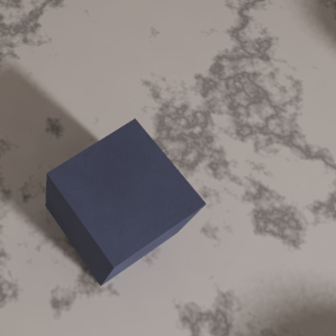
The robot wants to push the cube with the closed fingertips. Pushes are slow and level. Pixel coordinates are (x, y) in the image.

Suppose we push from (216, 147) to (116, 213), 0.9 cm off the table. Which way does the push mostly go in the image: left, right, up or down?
left

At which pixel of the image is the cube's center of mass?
(117, 205)

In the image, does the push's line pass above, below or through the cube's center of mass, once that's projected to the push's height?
Through it

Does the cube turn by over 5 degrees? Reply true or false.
false
